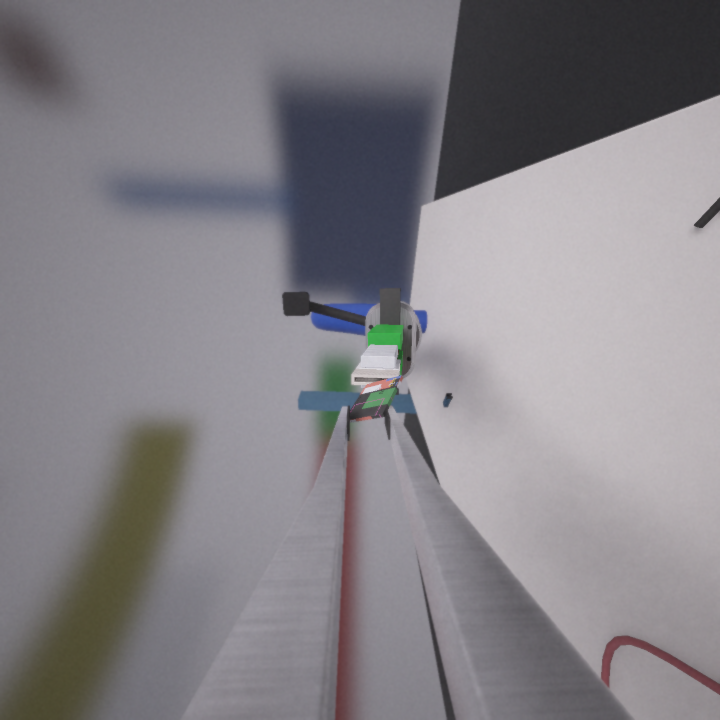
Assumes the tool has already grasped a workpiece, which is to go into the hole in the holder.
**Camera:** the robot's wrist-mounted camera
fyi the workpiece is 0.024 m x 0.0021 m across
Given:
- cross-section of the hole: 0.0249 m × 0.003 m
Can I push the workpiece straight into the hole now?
Not yet. Swing the workpiece's tail end 7° right and 22° closer to the camera, pivoting on its leading end. Turn it 25° clockwise, as seen from its tail end. Shift the workpiece 5.7 mm left and 5.2 mm farther from the camera. Then guide it straight in.

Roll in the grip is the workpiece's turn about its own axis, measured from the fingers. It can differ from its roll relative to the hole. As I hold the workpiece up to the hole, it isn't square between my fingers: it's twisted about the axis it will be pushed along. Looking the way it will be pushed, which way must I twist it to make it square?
Clockwise

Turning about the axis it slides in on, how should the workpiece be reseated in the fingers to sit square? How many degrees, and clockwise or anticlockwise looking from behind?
31 degrees clockwise
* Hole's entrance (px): x=374, y=380
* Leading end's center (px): x=384, y=381
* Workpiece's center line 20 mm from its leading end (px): x=371, y=403
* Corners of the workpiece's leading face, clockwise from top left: x=366, y=384, x=401, y=374, x=403, y=378, x=368, y=386
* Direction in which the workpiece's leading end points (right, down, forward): [0.39, -0.51, 0.77]
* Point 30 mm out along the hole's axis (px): x=366, y=398
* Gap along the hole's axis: 10.4 mm
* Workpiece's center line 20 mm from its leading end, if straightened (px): x=380, y=393
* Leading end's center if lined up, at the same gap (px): x=372, y=385
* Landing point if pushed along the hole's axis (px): x=385, y=375
